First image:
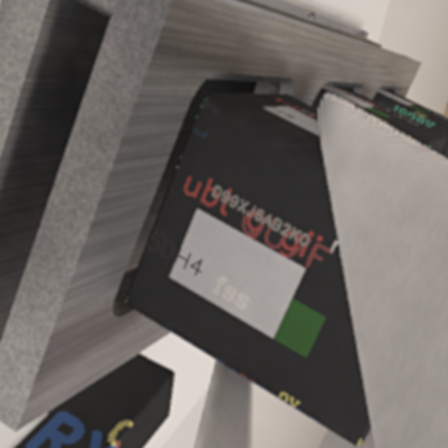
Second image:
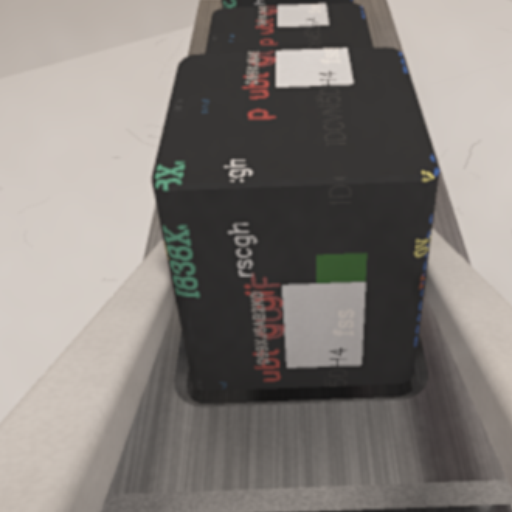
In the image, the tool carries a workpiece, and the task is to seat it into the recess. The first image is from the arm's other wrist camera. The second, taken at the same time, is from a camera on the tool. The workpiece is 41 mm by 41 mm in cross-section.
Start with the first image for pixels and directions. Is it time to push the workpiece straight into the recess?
Yes. It's lined up and straight, so slide it straight in.
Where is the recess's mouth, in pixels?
[213, 188]
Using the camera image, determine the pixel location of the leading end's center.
[213, 190]
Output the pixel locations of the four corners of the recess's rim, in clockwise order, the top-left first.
[203, 83], [293, 87], [219, 259], [114, 312]
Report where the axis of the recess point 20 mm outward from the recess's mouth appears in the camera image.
[302, 236]
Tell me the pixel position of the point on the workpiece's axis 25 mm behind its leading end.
[326, 251]
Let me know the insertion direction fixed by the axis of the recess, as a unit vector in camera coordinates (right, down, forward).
[-0.86, -0.45, 0.25]
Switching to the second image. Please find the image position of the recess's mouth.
[298, 306]
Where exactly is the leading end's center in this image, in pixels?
[300, 306]
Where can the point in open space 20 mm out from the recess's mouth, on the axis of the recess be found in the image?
[295, 232]
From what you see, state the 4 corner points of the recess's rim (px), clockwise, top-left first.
[202, 240], [390, 233], [420, 389], [182, 398]
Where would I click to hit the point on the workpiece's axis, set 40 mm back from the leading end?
[294, 140]
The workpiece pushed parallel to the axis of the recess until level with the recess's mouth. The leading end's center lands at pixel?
[300, 306]
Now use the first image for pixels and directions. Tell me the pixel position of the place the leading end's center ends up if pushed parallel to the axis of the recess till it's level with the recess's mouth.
[212, 189]
